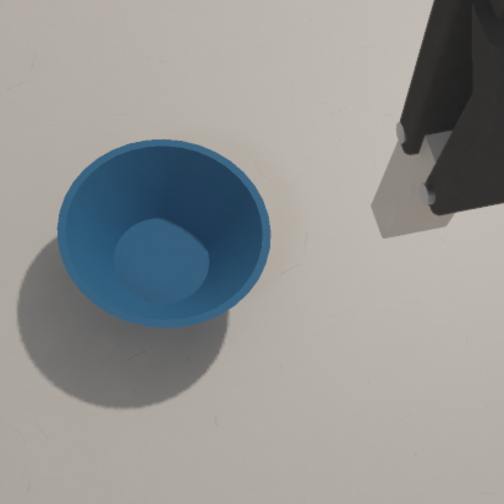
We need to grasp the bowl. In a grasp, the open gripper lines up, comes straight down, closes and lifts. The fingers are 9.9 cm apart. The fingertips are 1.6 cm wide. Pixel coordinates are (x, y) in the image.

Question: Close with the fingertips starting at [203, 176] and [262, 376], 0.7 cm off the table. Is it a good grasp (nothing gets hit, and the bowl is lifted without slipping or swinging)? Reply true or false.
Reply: false
